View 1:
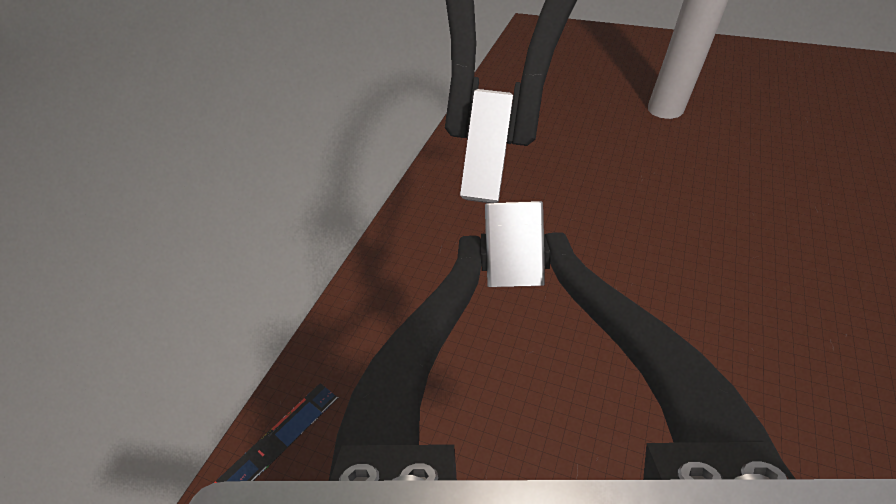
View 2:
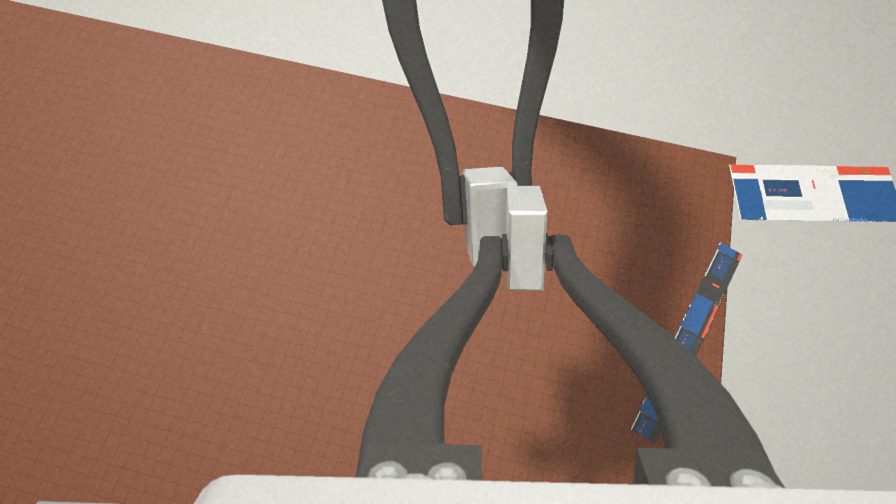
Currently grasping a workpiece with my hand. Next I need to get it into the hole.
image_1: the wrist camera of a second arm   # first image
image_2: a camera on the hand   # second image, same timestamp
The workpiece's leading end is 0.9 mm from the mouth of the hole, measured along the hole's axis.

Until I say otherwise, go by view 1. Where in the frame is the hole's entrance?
(511, 203)
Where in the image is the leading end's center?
(480, 201)
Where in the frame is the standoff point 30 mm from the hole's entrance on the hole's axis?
(508, 105)
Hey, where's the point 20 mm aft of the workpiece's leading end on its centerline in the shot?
(489, 136)
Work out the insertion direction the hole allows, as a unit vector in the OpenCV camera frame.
[0.04, 1.00, 0.07]
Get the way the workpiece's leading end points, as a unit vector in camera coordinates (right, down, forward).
[-0.13, 0.99, 0.08]
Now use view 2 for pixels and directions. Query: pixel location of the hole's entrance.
(494, 225)
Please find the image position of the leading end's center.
(522, 220)
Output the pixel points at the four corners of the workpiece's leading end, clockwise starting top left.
(509, 187), (536, 187), (534, 252), (507, 251)
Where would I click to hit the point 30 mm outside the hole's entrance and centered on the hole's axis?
(511, 256)
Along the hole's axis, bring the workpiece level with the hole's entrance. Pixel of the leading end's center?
(521, 219)
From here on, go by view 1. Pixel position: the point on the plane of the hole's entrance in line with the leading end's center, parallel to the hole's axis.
(480, 204)
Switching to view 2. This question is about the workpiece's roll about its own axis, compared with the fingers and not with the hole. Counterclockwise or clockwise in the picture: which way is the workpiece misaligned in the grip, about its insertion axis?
clockwise
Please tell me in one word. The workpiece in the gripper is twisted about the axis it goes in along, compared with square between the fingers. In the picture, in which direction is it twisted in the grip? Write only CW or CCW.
CW
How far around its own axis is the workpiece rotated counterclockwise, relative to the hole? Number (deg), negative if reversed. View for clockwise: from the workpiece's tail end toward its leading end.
-2
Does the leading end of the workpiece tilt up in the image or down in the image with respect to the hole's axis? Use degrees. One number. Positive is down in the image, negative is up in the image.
0
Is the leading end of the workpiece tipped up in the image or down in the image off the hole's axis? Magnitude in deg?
0 degrees
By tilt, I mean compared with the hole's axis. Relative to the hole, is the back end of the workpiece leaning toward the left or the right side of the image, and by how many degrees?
Toward the left side, 10 degrees
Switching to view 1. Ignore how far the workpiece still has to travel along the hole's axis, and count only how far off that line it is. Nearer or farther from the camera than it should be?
nearer
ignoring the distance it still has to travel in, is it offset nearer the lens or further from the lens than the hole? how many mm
nearer the lens, 1.6 mm
